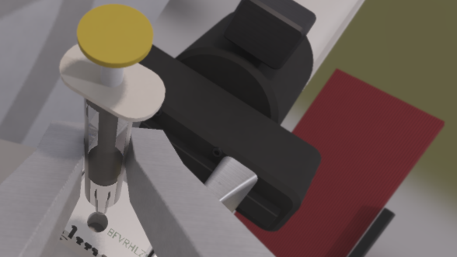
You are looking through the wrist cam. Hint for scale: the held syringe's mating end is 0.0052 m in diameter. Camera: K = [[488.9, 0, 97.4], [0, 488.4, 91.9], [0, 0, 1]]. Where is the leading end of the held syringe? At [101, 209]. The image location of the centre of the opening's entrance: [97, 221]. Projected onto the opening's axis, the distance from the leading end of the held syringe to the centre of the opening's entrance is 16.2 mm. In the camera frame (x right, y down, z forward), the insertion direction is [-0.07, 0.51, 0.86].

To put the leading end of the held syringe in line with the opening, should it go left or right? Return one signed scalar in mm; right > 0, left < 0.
0
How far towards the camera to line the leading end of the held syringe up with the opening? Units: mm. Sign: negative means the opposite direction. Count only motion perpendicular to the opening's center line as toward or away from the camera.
0
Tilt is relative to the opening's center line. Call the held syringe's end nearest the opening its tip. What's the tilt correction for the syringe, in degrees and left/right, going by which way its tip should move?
3° left
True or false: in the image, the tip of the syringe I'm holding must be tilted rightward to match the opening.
False
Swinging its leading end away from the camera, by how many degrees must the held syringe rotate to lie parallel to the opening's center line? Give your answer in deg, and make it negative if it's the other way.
1
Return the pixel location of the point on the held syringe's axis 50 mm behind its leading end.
[106, 147]
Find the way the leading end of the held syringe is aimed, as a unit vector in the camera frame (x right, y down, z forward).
[-0.02, 0.53, 0.85]
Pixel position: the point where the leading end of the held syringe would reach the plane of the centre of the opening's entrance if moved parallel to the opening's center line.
[98, 222]
